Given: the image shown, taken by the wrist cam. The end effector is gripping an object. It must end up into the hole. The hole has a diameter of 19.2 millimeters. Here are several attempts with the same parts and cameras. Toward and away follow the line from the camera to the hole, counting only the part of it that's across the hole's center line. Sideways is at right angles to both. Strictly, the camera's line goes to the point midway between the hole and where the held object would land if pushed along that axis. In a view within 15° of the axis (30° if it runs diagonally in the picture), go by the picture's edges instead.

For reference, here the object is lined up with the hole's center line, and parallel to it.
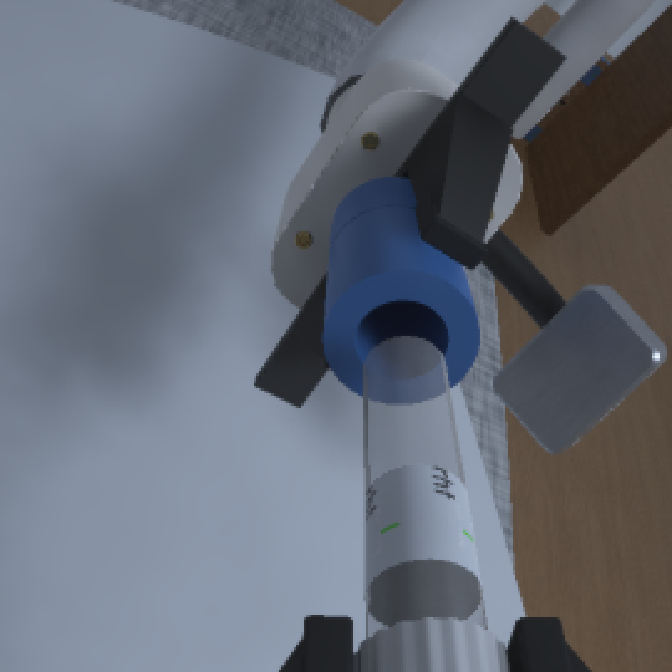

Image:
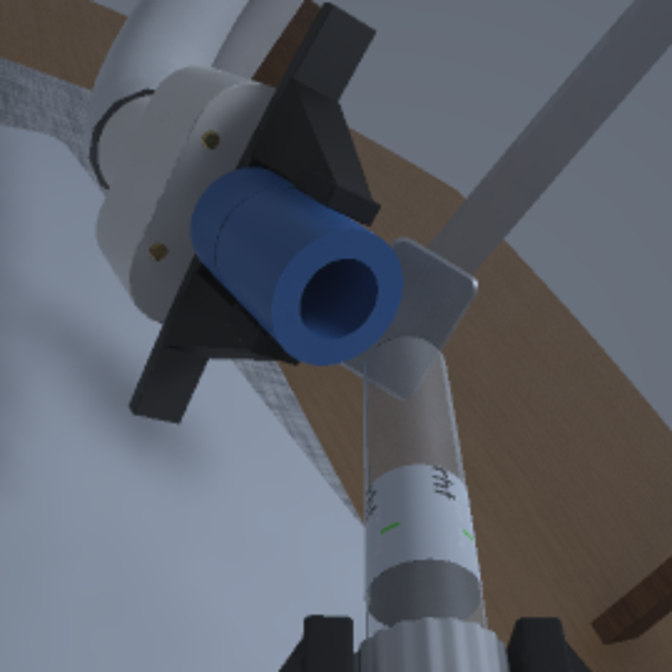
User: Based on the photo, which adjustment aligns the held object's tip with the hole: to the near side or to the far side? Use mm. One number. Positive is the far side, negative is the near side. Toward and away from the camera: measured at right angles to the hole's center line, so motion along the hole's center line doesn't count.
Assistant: -2.1
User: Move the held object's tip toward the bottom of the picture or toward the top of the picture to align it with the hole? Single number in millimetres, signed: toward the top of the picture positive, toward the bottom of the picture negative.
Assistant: +2.2

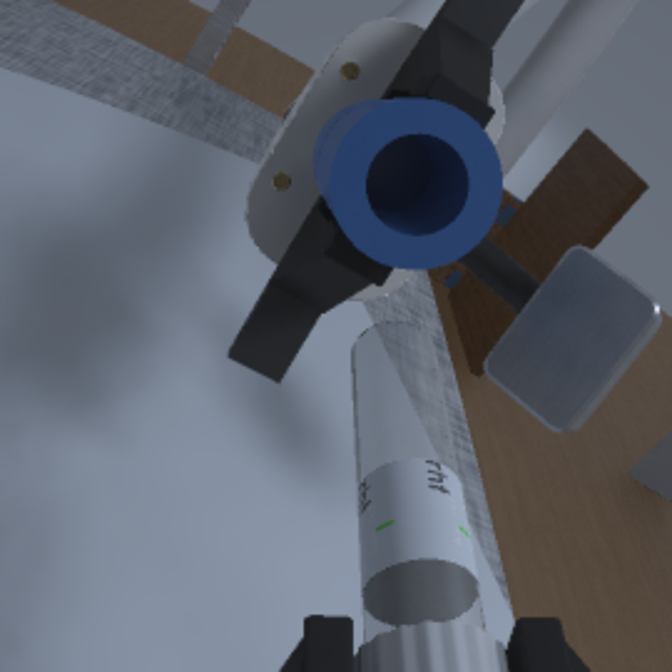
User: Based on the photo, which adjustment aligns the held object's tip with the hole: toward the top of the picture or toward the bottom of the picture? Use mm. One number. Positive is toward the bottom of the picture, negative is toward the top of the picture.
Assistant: -31.4
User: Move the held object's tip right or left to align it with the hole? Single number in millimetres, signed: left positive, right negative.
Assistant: -4.8

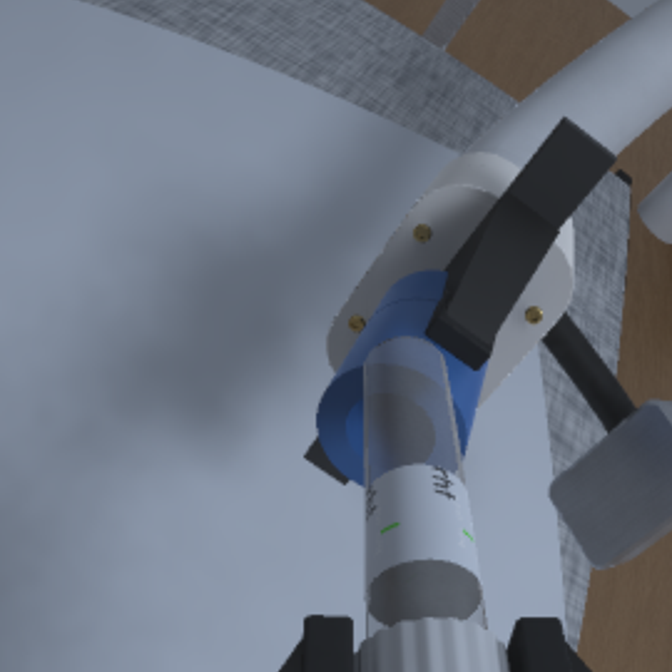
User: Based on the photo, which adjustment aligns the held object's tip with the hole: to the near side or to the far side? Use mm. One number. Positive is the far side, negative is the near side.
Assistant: +16.8

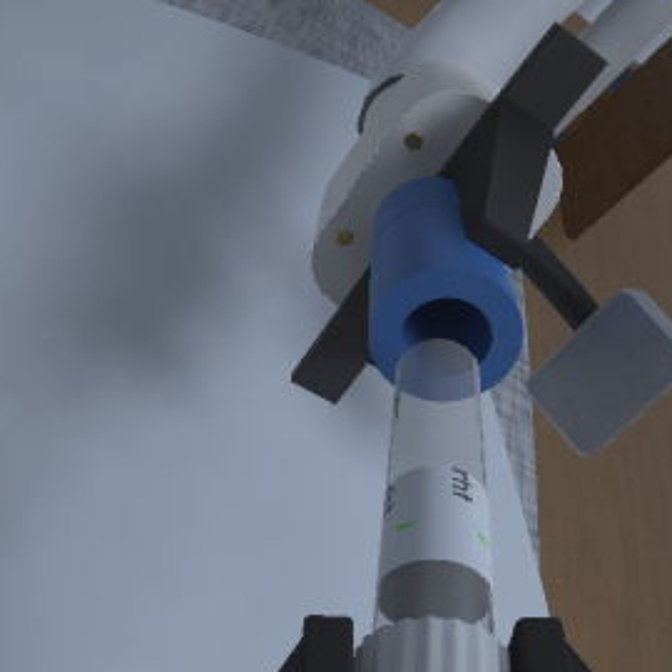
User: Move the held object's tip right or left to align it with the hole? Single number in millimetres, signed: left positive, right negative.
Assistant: -2.4

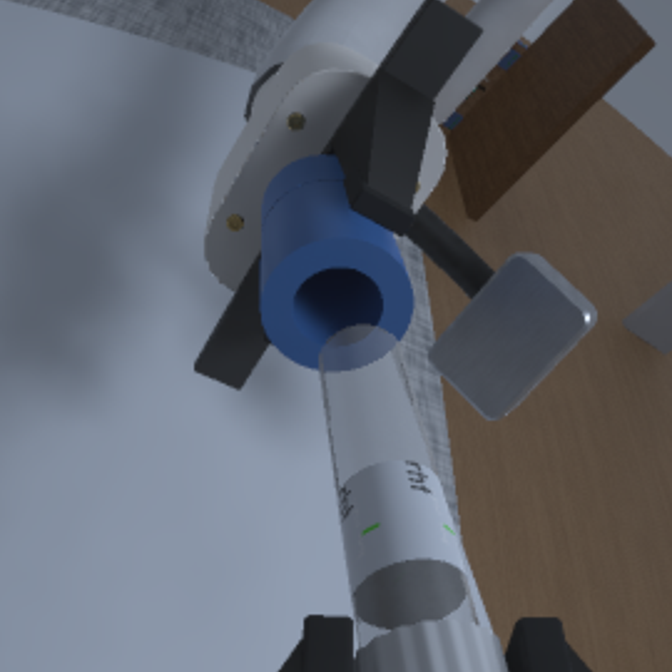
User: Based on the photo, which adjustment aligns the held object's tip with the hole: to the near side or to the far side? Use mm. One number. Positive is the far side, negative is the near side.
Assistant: -1.0
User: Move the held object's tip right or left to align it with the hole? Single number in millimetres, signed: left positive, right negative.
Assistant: +2.5

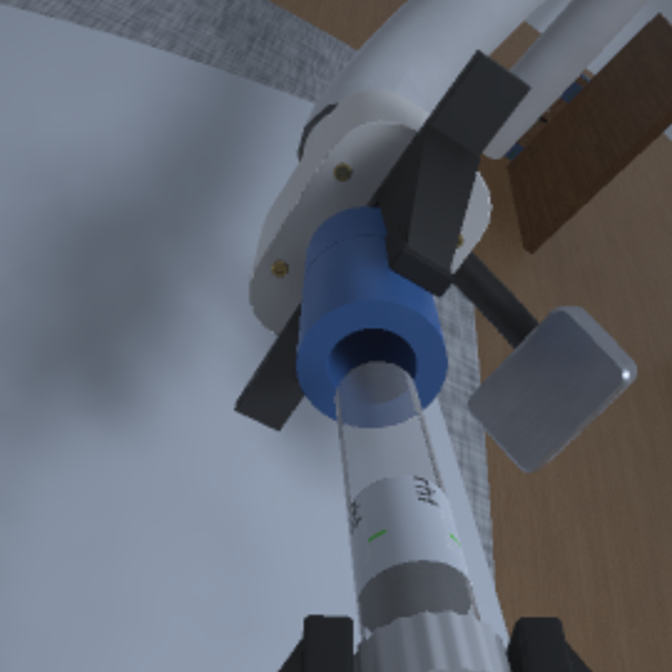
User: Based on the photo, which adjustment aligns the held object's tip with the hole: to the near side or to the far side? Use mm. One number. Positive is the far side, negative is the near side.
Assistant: +2.0
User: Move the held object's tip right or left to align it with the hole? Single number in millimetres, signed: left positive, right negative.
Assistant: +0.2

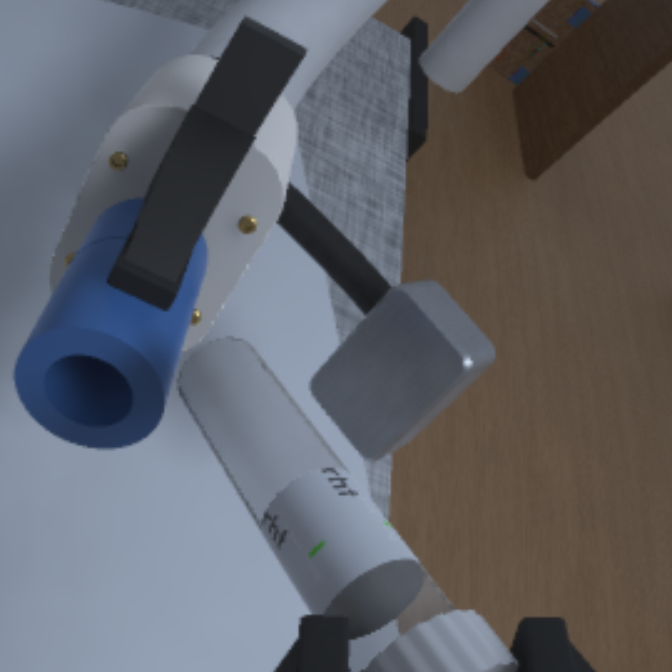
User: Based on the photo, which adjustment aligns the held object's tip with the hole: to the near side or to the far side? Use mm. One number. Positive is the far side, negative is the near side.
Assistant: +20.4
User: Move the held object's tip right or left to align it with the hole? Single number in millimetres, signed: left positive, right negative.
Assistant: +22.6
